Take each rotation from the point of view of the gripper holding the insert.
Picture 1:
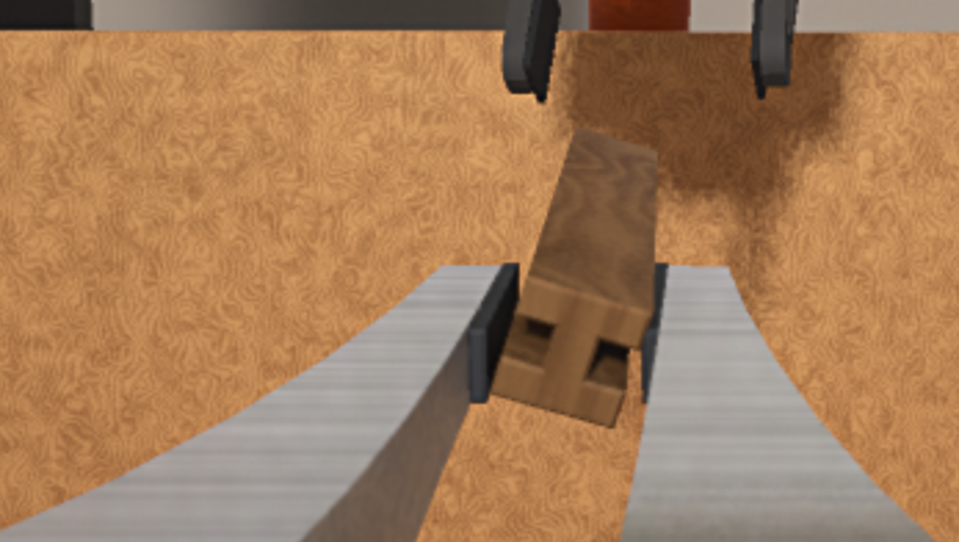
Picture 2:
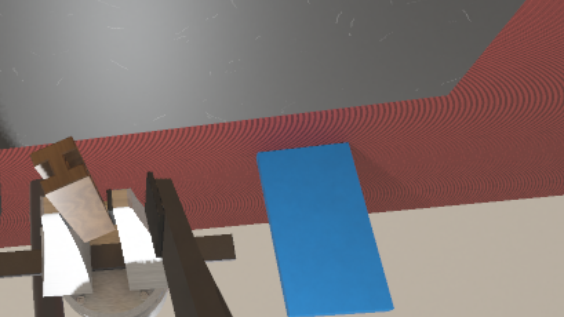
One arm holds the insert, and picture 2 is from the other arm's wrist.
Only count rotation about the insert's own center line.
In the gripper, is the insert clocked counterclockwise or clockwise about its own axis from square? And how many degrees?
Clockwise, 18 deg
